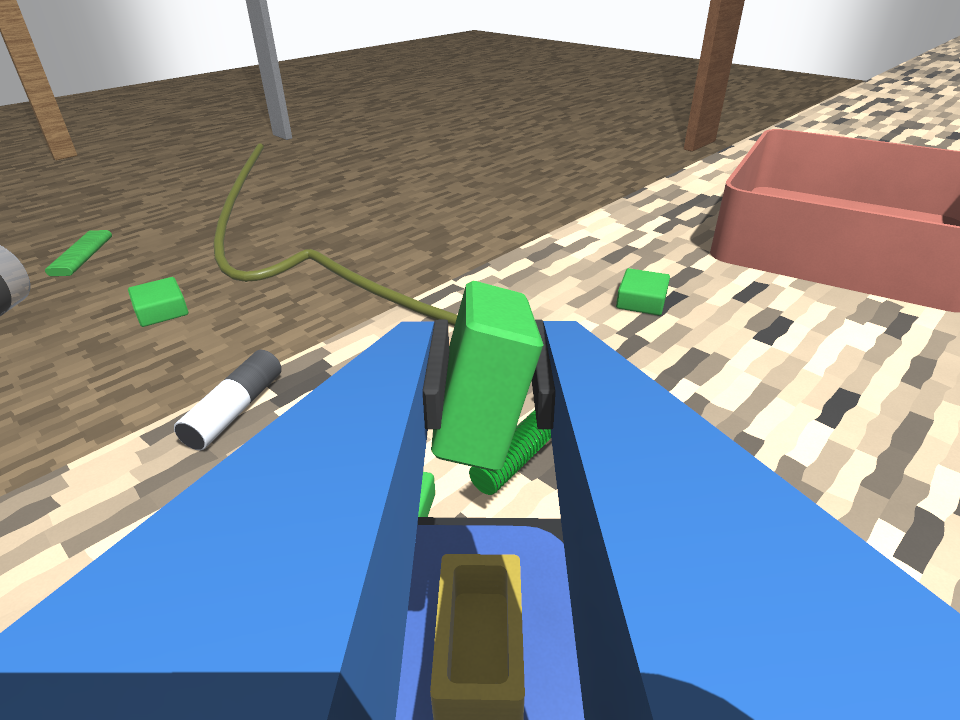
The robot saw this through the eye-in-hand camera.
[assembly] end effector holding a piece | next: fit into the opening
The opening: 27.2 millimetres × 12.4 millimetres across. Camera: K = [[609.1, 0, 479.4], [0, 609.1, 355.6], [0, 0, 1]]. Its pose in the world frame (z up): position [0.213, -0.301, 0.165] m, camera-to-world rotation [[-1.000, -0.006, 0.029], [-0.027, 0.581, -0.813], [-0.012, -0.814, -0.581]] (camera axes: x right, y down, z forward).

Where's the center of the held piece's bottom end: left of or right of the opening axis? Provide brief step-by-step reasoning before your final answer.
Leading end at (465,428), opening at (479,619)
Gap along the axis ≈ 49.7 mm
Pushed straight in, it lands at (471,593)
Its miss has a component of 7.1 px left
Scale that way ≈ 4.56 px/mm
Offset = 7.1 / 4.56 = 1.6 mm
So: Left
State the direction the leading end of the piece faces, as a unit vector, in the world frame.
[0.27, 0.25, -0.93]
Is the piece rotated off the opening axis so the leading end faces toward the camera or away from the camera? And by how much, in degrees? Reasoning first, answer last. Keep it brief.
If it were straight, the piece would be seen about 48° from end-on
It's seen about 63° from end-on
Its upper end leans 63 - 48 = 15° away from the camera, so its leading end points toward the camera
So: Toward, 15°
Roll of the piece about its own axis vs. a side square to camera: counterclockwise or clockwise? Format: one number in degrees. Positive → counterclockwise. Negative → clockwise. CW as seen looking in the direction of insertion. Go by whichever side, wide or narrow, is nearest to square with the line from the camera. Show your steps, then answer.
Across its leading end, its midline runs from (438,421) to (492,434)
Square to the camera, that would run from (438,420) to (492,436)
So it's rolled about 8° counterclockwise
So: 8
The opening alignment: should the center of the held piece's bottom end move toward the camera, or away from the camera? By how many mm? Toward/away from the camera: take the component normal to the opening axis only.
Toward, 6.2 mm
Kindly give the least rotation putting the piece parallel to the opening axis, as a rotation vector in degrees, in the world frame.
[-15, 16, 0]
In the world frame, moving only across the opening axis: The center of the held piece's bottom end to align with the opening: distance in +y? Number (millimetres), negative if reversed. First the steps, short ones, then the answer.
Move right ≈ 1.6 mm, along [-1.00, -0.06, 0.00]
Move away from the camera ≈ -6.2 mm, along [0.06, -1.00, 0.00]
y: 1.6 × -0.06 + -6.2 × -1.0 = 6.1 mm
So: 6.1
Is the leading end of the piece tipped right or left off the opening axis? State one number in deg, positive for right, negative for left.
-17
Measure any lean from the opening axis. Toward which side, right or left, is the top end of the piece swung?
right
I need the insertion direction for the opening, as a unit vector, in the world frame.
[0.00, 0.00, -1.00]
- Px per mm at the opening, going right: 4.6
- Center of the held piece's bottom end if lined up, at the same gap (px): (475,452)
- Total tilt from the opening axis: 22°
